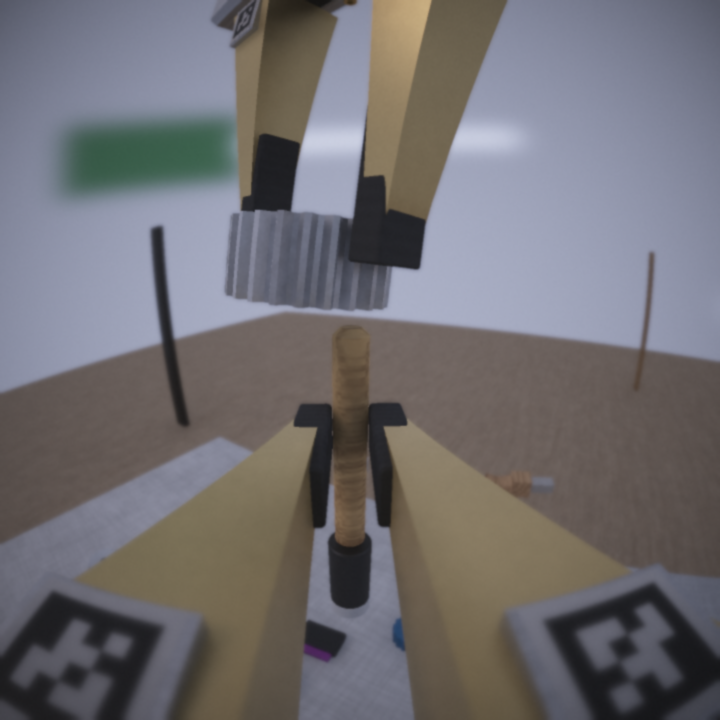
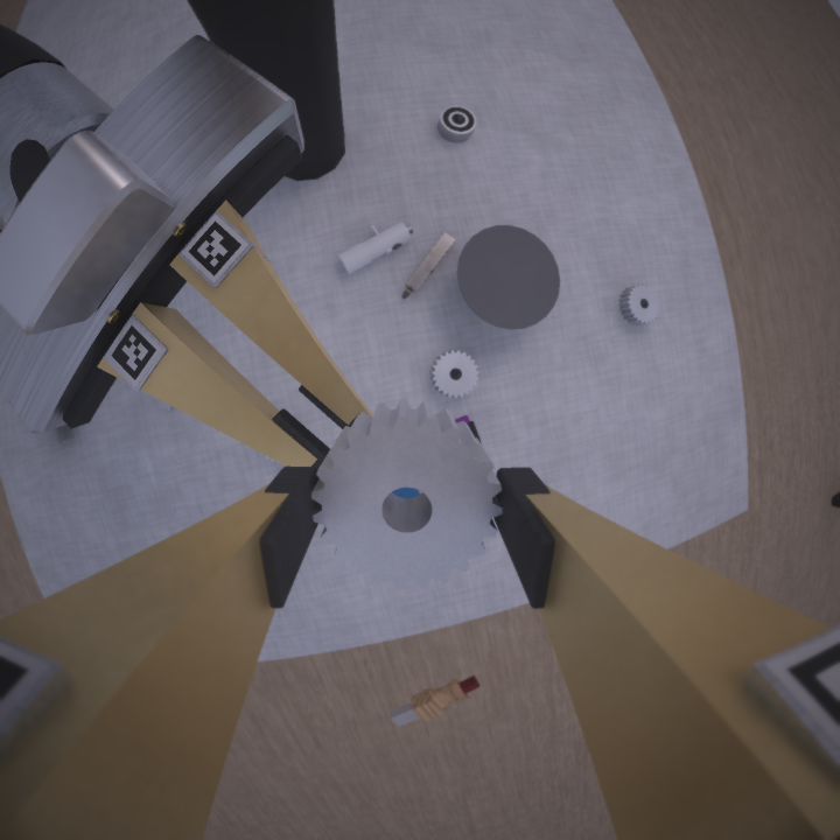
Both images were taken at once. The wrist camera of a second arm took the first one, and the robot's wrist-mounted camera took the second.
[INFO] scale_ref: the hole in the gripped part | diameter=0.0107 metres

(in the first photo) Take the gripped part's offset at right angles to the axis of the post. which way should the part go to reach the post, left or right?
right
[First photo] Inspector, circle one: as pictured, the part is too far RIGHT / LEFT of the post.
Left
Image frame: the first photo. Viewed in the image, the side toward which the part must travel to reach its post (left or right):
Right
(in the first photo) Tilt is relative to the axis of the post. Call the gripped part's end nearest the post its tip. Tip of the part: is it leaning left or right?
Left.
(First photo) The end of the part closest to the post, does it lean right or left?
It leans left.
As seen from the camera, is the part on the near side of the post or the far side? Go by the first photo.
far
